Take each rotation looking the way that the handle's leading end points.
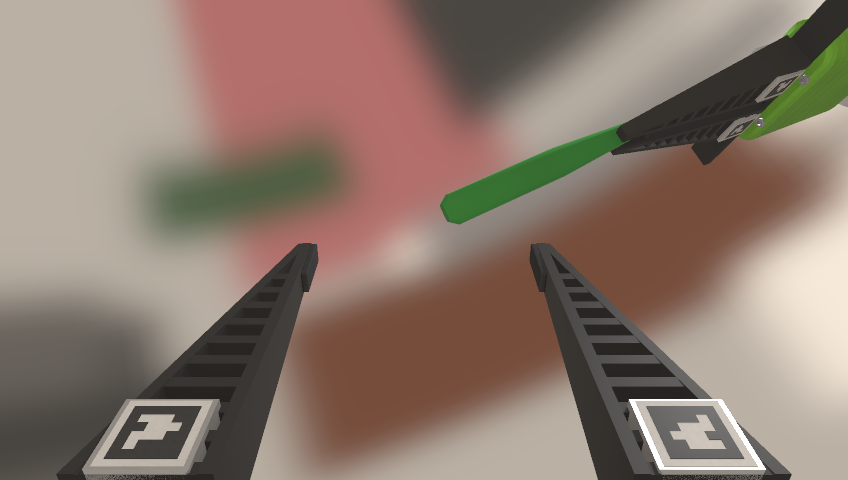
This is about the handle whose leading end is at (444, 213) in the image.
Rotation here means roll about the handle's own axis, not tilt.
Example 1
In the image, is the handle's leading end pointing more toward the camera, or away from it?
toward
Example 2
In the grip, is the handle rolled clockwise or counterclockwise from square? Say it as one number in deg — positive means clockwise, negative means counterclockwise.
-17.6
